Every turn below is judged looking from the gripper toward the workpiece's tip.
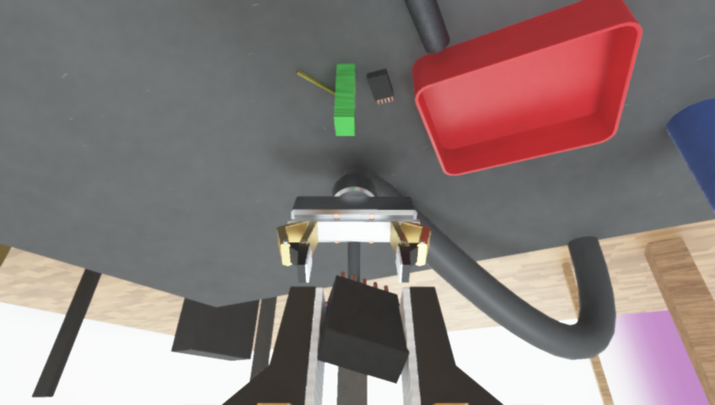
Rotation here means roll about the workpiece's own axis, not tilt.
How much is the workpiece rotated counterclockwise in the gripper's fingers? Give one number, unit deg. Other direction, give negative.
-19
